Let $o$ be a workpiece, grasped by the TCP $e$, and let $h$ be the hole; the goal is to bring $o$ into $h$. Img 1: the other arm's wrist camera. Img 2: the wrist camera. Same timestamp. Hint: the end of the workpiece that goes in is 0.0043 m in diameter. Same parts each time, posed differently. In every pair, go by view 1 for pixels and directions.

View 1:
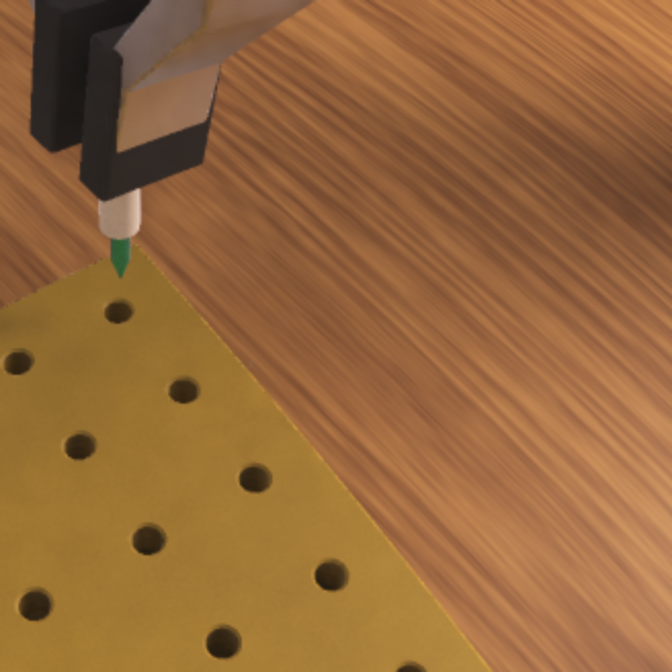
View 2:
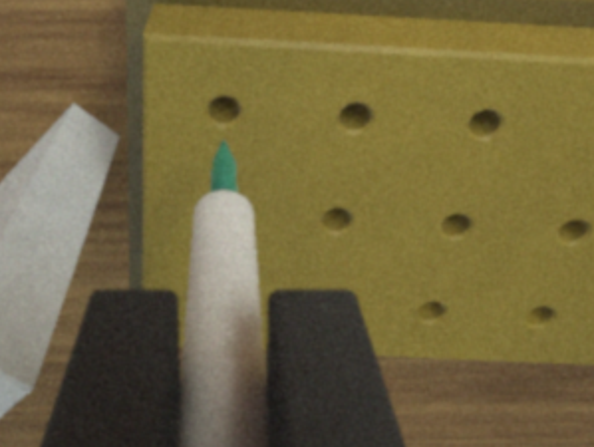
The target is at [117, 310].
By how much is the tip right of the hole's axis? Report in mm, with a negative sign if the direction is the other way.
0.9
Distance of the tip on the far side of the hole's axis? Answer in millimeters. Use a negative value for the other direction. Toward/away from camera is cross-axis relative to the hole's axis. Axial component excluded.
0.7
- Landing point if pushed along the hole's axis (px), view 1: [121, 308]

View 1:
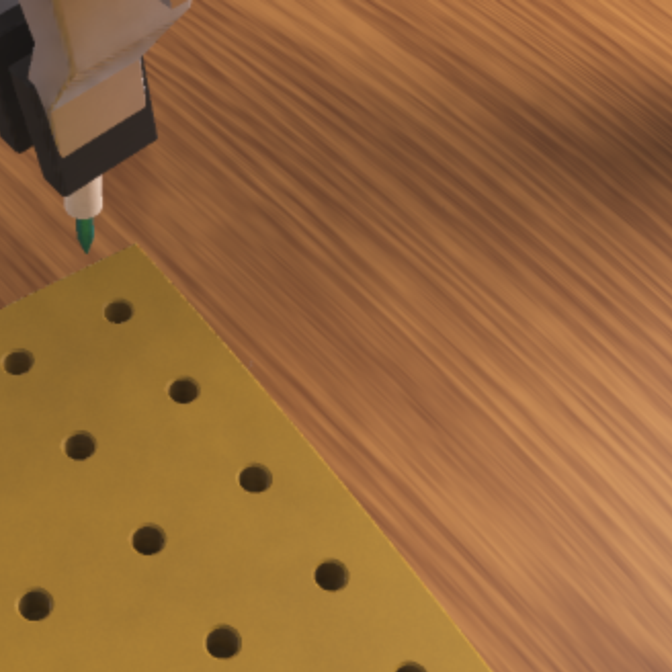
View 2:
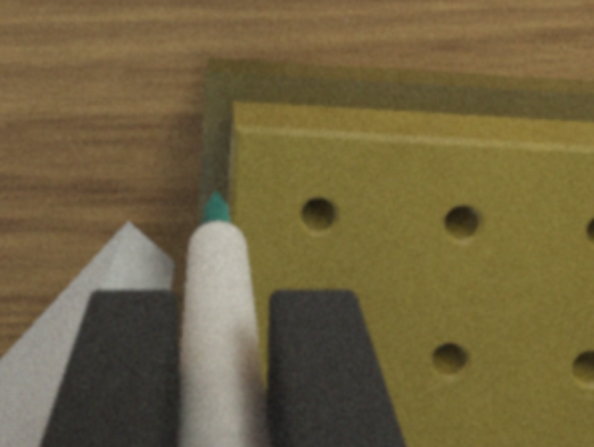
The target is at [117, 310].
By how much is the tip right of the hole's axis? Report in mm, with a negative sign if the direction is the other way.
-7.0
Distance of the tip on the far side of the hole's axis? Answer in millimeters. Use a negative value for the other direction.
19.0
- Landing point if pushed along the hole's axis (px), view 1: [86, 253]
